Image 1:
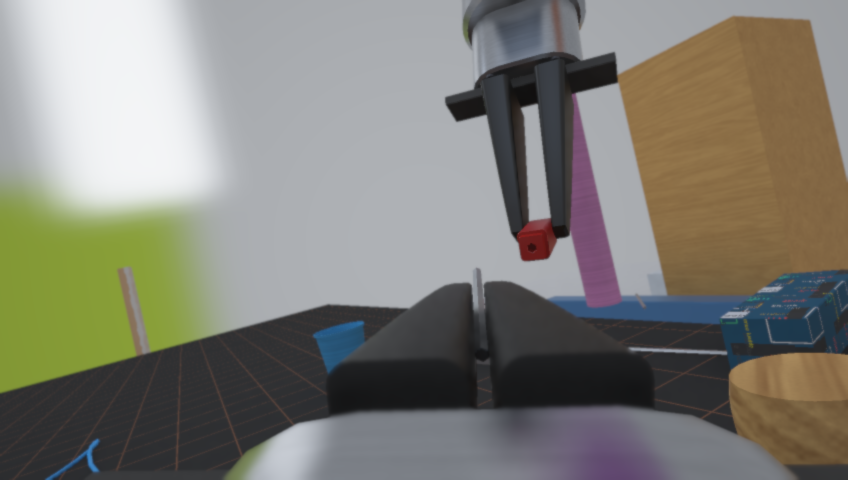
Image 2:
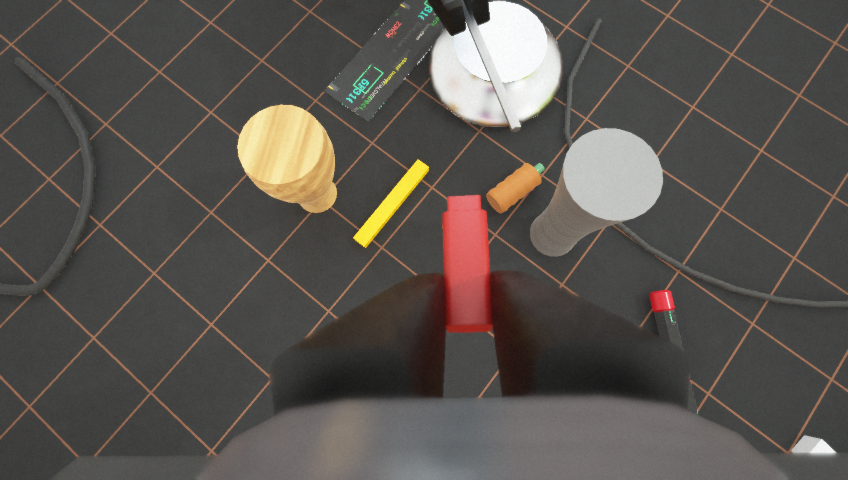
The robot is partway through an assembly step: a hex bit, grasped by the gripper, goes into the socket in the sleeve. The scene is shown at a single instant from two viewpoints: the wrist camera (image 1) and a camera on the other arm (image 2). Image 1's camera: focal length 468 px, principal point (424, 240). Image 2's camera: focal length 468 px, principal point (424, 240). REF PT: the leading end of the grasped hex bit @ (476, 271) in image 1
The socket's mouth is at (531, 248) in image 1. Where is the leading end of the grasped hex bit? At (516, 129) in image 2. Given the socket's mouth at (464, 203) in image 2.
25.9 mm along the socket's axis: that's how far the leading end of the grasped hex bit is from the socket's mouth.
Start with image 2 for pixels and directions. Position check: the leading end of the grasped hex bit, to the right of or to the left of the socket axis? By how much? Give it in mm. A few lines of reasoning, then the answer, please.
Tip at (516, 129), socket at (464, 203)
Gap along the axis ≈ 25.9 mm
Pushed straight in, it lands at (523, 202)
Its miss has a component of 58.9 px right
Scale that way ≈ 3.32 px/mm
Offset = 58.9 / 3.32 = 17.7 mm
Answer: right, 17.7 mm

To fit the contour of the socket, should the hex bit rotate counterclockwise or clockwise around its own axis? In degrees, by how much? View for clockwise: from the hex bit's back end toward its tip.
Unclear from this view: somewhere between 18° clockwise and 11° counterclockwise. A closer look or another angle would help.

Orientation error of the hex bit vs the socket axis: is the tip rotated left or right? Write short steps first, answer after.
Tip at (516, 129)
50 mm back along its center line: (469, 19)
If it were straight, that would be at (505, 10)
The difference has a component of 37.0 px left
At about 2.81 px/mm, that's 37.0 / 2.81 = 13.2 mm
Its back end leans asin(13.2 / 50) = 15° that way, so its tip points right
Answer: right
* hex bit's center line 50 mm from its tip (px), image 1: (479, 312)
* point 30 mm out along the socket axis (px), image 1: (520, 265)
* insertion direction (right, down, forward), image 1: [0.35, -0.19, 0.92]
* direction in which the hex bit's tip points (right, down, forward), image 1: [0.10, -0.16, 0.98]
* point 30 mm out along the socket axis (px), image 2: (460, 119)
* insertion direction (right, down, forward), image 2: [0.01, 0.94, -0.34]
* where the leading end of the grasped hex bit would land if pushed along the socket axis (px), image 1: (491, 256)

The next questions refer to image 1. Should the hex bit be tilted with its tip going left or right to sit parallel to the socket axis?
right

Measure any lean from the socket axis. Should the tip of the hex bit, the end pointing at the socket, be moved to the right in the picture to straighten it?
Yes
